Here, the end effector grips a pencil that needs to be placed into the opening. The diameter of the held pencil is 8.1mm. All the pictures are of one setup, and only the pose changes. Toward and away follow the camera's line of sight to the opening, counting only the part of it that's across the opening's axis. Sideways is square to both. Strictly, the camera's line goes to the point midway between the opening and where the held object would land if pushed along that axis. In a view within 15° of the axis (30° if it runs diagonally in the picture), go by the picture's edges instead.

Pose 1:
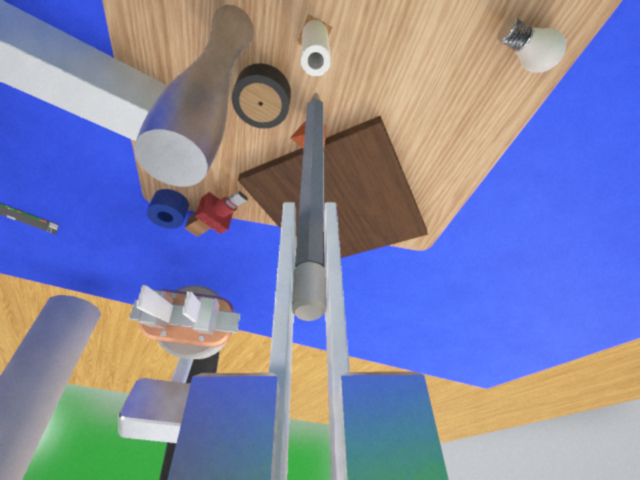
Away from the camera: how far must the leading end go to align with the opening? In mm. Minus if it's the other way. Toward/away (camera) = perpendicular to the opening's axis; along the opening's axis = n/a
-5

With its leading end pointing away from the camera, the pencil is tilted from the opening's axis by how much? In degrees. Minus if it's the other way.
1

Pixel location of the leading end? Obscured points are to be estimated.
(315, 91)

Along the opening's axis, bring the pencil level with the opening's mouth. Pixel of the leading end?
(315, 70)

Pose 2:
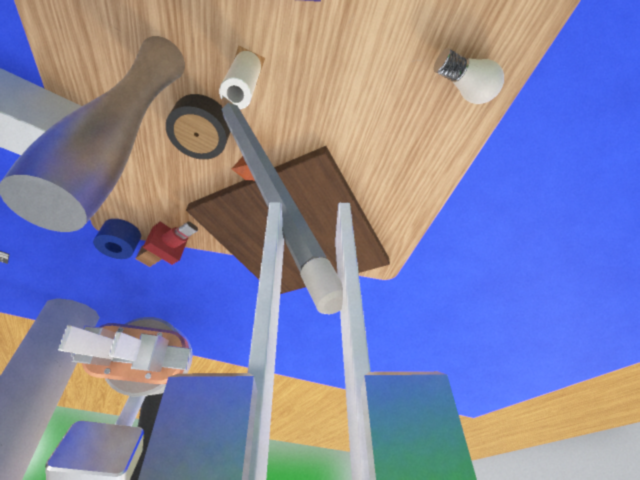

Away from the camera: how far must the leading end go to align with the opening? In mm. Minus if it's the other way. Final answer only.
2

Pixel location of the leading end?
(222, 96)

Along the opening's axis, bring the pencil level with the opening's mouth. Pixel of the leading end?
(227, 85)
